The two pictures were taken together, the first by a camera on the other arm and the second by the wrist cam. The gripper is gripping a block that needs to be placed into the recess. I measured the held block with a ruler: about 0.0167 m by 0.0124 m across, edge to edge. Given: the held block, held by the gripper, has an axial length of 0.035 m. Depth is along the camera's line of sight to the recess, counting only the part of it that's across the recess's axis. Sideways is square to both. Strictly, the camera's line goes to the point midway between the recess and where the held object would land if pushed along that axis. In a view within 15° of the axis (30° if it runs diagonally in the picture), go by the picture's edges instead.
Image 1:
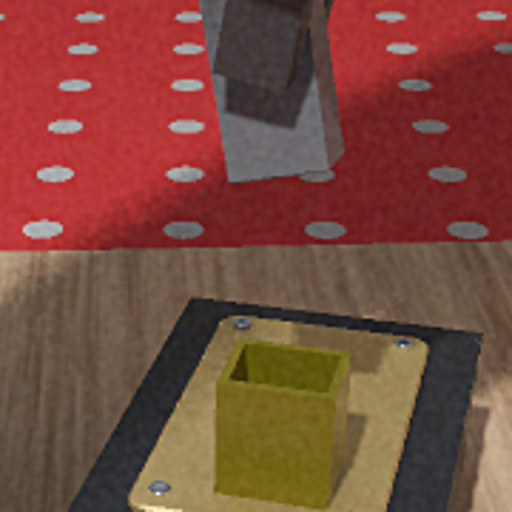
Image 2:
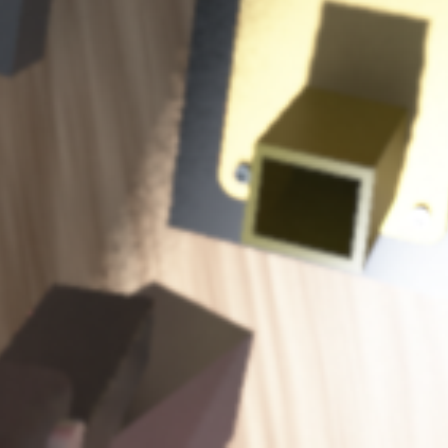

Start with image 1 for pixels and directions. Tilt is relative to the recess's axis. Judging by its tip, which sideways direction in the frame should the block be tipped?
Left
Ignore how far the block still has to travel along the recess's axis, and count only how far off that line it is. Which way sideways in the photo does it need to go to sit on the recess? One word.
right
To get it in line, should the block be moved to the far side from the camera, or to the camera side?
To the camera side, 1.0 mm.
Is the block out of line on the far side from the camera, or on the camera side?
On the far side from the camera, 1.0 mm.
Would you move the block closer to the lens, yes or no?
Yes
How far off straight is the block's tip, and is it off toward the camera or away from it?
11°, toward the camera
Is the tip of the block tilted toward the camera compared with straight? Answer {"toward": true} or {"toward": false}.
{"toward": true}
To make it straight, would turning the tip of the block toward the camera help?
No
